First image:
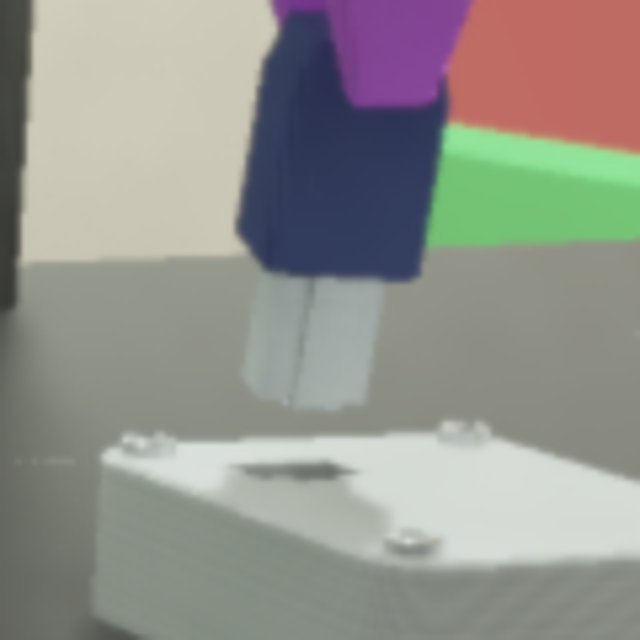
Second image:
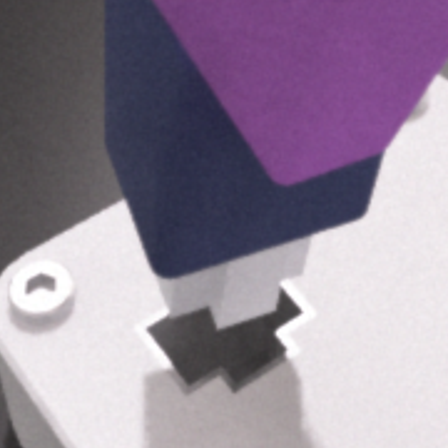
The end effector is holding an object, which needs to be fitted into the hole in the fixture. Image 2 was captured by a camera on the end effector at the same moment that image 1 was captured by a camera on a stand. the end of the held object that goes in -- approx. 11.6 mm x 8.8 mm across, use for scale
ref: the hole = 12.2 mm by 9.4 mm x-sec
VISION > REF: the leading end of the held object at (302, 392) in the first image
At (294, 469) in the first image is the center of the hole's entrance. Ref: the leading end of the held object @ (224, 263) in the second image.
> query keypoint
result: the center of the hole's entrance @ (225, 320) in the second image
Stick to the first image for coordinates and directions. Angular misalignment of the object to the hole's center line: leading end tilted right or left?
Left

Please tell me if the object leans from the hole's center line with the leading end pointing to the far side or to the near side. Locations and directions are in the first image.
Far side

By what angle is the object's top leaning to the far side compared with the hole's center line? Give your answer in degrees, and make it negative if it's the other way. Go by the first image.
-10

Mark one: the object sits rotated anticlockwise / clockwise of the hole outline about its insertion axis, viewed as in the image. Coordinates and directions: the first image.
clockwise

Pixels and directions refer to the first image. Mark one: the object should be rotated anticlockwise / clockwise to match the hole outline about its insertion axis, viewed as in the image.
anticlockwise

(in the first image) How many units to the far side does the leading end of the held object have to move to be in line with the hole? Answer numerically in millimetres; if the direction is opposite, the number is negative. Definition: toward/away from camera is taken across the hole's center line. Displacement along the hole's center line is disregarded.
0
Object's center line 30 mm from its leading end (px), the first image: (348, 122)
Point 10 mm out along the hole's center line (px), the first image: (300, 377)
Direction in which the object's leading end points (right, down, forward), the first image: [-0.11, 0.93, 0.36]
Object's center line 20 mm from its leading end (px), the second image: (241, 142)
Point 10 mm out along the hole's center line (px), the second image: (220, 252)
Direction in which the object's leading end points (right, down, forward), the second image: [-0.16, 0.58, 0.80]
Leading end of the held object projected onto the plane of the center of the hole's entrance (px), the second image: (228, 319)
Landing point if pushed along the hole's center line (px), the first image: (297, 469)
